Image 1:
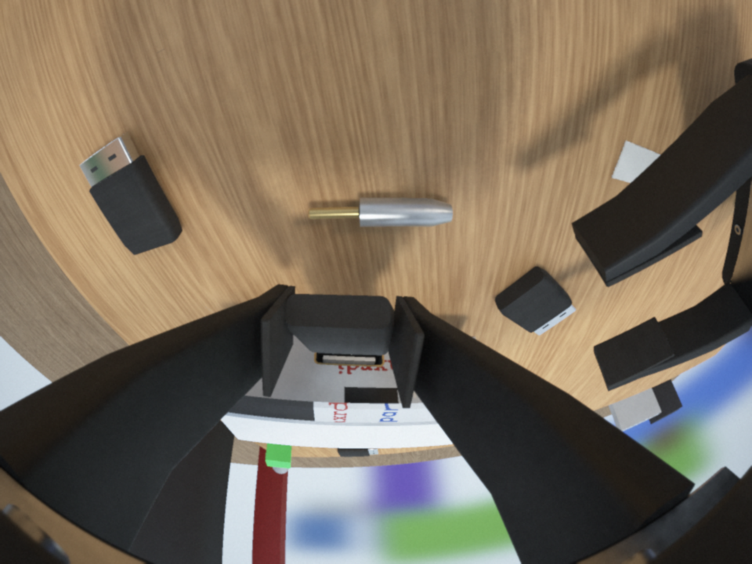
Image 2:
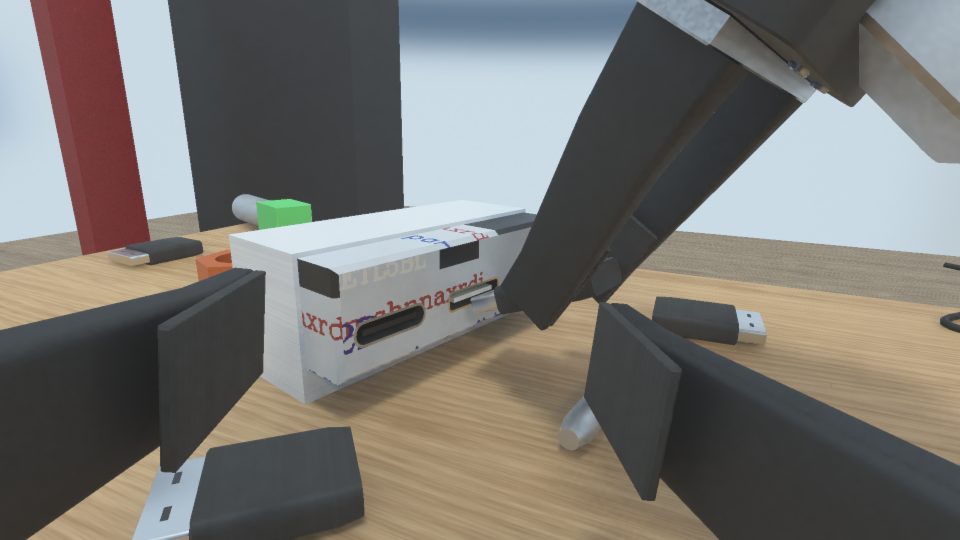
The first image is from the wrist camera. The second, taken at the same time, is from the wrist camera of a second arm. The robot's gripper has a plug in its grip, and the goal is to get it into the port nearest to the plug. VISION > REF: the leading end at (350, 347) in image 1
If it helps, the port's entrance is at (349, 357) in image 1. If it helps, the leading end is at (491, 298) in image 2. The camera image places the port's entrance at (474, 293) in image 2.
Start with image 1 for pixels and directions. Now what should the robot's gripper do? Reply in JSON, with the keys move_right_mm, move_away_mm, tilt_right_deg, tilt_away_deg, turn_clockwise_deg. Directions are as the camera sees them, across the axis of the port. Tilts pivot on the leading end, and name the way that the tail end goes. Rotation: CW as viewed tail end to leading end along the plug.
{"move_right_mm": 0.0, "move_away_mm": 0.0, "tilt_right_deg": 6, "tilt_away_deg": 22, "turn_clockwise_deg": -3}

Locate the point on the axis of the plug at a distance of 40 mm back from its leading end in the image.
(339, 318)

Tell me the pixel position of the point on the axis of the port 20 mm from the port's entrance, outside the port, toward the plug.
(352, 331)

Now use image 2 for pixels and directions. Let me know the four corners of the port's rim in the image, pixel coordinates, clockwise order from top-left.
(449, 294), (497, 278), (497, 293), (449, 311)

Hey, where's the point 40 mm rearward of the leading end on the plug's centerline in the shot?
(587, 279)

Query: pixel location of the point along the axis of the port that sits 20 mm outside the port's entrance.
(515, 305)

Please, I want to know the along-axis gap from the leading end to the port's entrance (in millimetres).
8.5 mm

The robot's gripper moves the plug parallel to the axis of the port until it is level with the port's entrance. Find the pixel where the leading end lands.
(474, 293)

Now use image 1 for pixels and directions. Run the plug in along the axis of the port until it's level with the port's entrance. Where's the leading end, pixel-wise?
(349, 357)

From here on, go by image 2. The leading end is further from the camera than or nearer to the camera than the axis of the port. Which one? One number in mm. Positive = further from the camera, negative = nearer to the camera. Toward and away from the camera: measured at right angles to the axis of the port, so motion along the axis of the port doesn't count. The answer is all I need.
0.0
